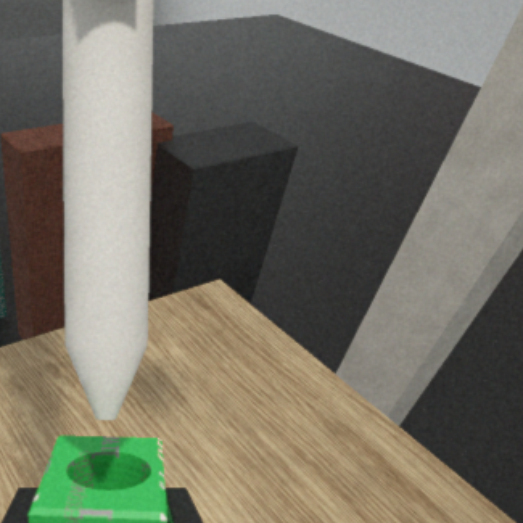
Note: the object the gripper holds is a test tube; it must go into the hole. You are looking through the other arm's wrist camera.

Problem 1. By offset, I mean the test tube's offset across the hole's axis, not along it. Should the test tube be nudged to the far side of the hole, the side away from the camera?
Yes
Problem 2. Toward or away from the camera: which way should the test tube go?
Away from the camera
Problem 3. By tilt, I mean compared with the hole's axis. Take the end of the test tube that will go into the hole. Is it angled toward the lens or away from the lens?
Toward the lens
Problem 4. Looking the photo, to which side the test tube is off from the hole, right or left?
Left
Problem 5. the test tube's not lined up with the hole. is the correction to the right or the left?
to the right
